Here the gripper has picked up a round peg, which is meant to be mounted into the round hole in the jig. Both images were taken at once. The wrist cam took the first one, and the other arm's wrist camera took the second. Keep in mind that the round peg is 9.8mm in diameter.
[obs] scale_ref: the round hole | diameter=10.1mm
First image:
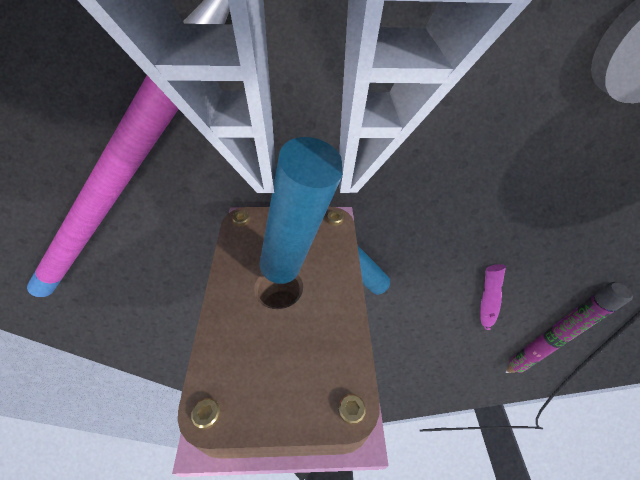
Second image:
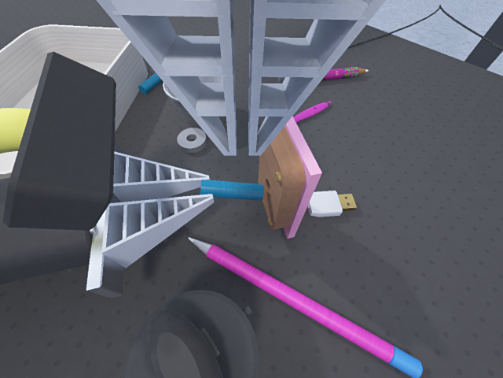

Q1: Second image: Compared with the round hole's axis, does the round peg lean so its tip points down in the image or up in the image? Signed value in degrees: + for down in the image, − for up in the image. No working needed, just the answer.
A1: 16

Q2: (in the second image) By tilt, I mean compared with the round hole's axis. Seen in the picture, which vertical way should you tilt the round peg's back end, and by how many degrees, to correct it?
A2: Down, 16°

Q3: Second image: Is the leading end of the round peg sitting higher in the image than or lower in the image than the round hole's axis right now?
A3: Lower

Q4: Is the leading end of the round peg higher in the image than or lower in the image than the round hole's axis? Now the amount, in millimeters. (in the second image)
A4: Lower, 1.8 mm

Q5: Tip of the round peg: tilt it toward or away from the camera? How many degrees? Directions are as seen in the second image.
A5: Toward, 4°

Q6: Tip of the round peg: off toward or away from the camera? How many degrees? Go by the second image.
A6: Away, 4°

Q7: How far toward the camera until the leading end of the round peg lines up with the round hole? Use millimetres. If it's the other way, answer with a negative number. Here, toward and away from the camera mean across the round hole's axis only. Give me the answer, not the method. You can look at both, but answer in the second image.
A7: 3.8
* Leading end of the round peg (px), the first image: [280, 264]
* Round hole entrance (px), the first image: [278, 287]
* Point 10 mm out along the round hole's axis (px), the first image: [275, 262]
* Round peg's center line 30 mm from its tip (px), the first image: [303, 188]
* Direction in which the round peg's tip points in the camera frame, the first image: [-0.23, 0.48, 0.84]
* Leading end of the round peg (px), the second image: [262, 192]
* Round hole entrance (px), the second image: [268, 188]
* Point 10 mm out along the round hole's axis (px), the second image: [252, 191]
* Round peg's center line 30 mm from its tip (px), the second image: [212, 188]
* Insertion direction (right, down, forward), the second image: [0.97, -0.20, 0.14]
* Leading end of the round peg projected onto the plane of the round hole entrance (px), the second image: [267, 191]
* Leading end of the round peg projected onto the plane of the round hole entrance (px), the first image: [281, 273]
